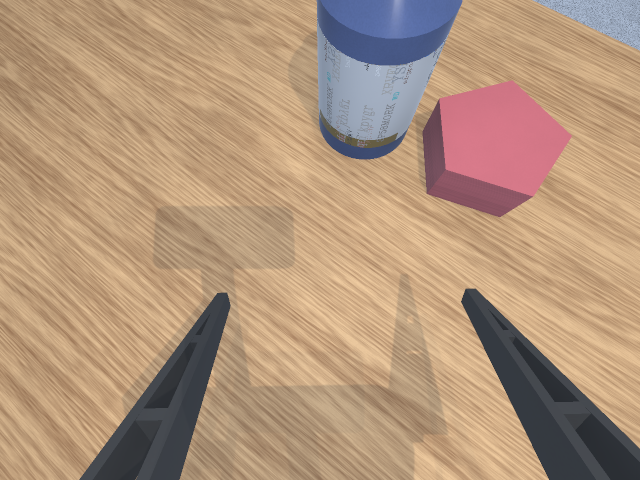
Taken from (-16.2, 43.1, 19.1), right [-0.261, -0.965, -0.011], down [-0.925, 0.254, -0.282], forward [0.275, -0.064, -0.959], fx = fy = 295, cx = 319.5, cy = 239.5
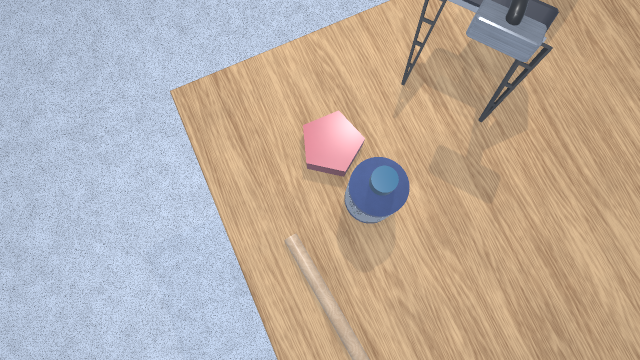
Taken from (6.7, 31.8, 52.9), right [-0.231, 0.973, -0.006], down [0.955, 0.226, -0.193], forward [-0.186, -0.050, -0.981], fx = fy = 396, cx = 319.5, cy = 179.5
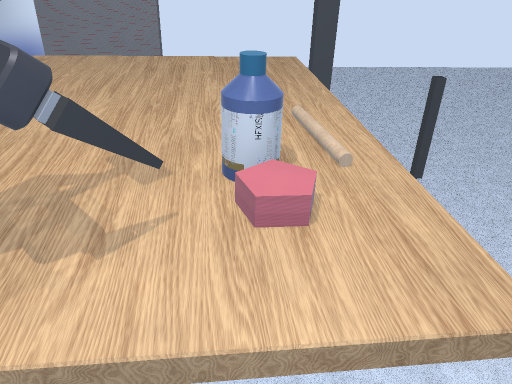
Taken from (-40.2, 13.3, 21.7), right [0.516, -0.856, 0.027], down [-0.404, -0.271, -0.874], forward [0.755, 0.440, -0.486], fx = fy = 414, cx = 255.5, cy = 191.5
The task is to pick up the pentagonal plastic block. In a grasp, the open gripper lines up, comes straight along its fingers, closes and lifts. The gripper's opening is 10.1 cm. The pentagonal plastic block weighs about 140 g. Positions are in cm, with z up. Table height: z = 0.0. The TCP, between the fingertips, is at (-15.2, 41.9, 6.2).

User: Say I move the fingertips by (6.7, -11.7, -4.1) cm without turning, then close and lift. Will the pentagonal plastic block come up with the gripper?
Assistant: Yes

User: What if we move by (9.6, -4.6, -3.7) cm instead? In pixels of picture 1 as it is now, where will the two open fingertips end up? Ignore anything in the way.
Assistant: (290, 141) and (445, 138)

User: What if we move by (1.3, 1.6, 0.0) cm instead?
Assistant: (187, 280) and (416, 276)
